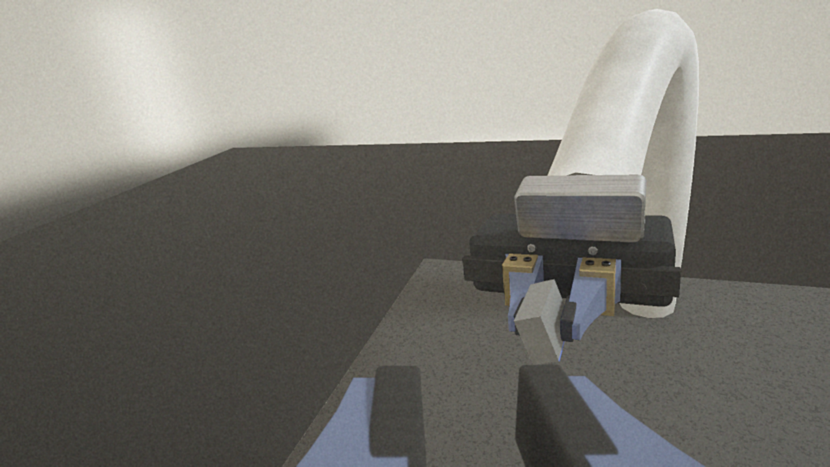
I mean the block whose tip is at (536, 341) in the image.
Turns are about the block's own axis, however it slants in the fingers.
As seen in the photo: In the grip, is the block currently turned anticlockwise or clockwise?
Anticlockwise

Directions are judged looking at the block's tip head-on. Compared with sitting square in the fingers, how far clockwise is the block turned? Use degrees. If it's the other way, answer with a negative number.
-18

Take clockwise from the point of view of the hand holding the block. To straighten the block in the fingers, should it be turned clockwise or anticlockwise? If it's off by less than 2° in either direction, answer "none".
Anticlockwise

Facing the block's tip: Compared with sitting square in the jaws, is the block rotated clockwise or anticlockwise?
Anticlockwise
